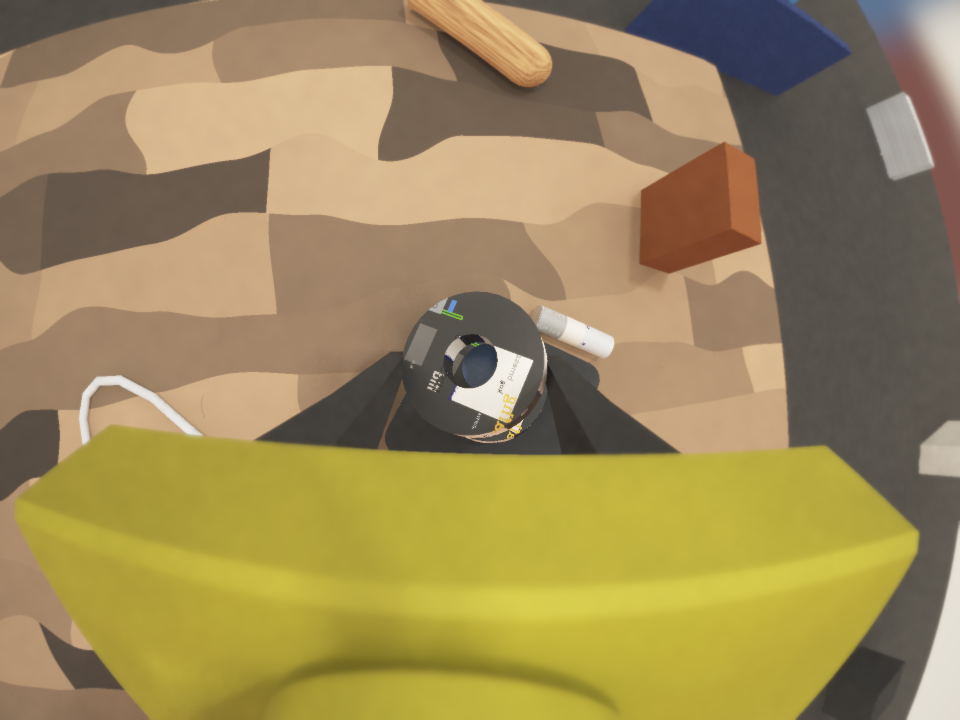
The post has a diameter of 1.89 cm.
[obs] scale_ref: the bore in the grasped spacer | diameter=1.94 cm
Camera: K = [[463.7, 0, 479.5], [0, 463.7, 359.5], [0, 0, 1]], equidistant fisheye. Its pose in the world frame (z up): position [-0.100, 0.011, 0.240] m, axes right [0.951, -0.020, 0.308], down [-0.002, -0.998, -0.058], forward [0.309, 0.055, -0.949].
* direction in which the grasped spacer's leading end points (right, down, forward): [0.23, 0.23, 0.94]
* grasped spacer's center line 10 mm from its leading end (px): (470, 361)

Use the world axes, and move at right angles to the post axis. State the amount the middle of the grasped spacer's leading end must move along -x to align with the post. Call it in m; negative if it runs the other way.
-0.0030
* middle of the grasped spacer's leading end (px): (477, 367)

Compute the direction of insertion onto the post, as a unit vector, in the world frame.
[0.35, -0.20, -0.91]

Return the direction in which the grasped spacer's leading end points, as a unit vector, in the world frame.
[0.51, -0.18, -0.84]

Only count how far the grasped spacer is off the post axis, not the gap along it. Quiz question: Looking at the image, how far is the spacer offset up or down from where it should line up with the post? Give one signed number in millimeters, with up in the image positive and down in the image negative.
-1.5 mm

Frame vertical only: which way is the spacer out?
Toward the bottom
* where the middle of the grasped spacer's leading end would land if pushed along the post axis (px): (478, 371)
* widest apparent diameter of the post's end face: 50 px
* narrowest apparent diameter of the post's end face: 48 px

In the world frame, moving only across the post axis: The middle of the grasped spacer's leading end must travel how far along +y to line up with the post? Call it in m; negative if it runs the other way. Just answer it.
0.0014

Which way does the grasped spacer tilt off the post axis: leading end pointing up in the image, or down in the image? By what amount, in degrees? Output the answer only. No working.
up, 1 deg

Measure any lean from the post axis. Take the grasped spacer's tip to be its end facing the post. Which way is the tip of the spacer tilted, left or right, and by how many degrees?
Right, 10 degrees
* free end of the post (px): (486, 367)
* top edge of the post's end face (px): (486, 343)
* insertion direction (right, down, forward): [0.06, 0.25, 0.97]
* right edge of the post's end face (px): (511, 367)
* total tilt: 10 deg
